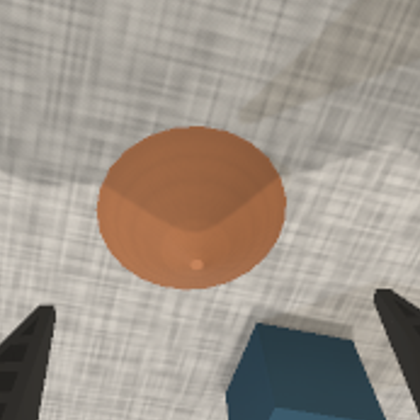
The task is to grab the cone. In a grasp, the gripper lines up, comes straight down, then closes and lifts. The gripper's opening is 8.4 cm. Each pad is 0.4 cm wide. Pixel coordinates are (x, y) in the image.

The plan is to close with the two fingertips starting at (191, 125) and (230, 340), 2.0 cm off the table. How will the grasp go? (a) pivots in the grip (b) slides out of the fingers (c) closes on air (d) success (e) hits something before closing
b
